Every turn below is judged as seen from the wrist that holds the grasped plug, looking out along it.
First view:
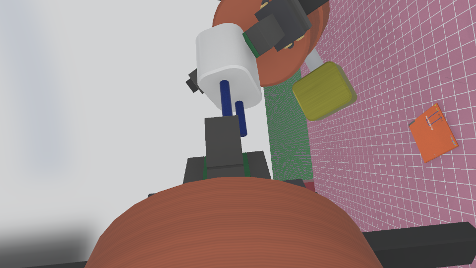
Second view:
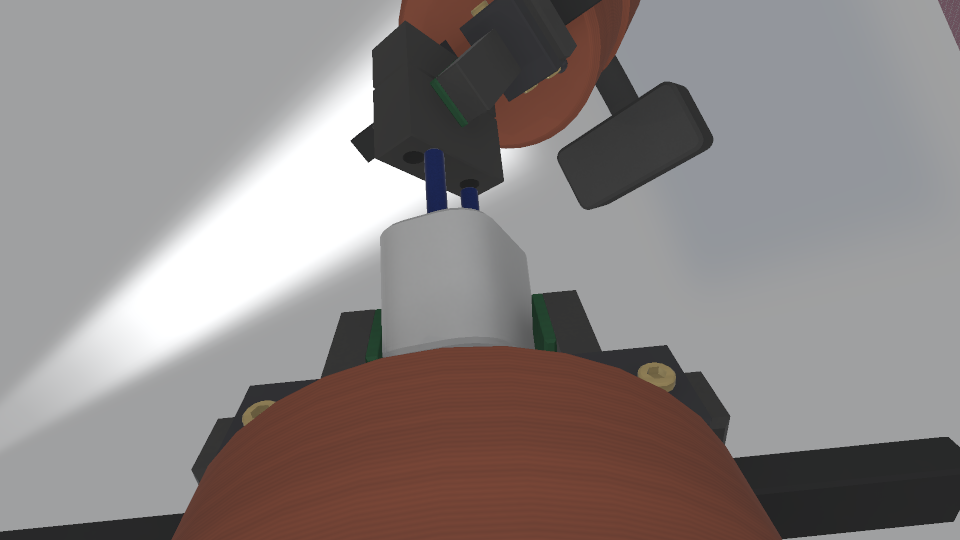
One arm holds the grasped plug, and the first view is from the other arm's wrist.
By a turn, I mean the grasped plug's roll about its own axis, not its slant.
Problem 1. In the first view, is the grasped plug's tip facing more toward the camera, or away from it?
Toward

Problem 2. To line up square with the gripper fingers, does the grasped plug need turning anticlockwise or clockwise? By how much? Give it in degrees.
21° clockwise

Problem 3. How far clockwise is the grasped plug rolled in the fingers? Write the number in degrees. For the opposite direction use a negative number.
-21
